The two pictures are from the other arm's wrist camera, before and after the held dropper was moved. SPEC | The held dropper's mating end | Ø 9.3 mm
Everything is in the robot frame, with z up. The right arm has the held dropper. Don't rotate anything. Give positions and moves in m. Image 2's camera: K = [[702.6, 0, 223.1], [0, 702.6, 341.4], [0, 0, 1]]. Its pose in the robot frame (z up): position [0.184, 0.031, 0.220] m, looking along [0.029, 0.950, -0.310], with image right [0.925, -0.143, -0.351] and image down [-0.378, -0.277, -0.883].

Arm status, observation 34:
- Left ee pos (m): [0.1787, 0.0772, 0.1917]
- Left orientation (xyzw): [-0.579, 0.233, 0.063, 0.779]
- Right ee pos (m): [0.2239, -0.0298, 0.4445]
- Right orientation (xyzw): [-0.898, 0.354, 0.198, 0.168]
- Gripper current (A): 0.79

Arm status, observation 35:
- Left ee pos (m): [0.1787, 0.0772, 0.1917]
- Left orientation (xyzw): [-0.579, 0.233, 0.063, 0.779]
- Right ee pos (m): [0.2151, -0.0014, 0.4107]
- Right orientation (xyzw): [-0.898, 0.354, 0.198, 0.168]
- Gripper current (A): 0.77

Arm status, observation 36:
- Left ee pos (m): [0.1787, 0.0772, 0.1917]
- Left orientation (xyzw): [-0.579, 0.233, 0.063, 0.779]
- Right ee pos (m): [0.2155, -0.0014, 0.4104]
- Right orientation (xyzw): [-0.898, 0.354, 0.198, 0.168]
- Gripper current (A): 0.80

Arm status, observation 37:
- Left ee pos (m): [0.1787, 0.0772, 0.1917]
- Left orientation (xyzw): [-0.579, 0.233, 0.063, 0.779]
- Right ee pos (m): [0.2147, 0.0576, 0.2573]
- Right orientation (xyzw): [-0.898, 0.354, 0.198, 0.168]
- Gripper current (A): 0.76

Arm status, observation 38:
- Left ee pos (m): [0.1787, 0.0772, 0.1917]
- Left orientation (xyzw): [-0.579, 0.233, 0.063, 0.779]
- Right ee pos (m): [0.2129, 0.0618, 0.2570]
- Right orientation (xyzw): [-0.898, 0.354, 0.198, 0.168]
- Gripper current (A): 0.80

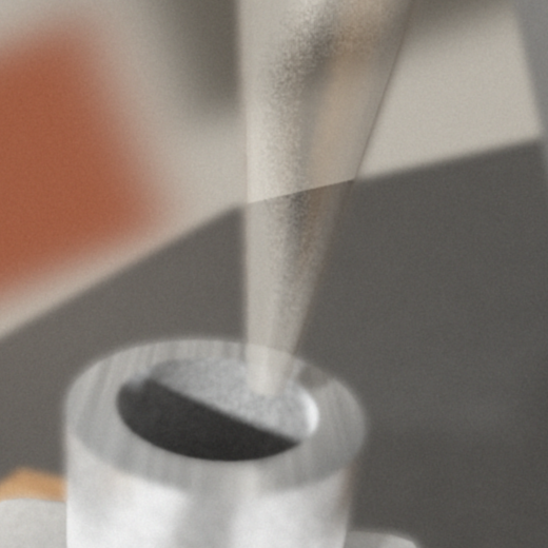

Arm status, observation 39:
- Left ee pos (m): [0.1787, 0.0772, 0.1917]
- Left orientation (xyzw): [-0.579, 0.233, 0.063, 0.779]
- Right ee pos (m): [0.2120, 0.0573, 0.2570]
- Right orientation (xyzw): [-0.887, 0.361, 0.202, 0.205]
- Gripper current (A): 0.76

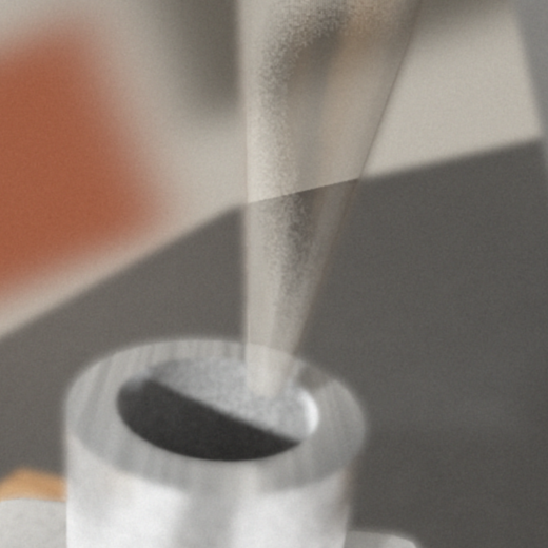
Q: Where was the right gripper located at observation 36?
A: [0.2155, -0.0014, 0.4104]
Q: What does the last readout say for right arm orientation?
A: [-0.887, 0.361, 0.202, 0.205]
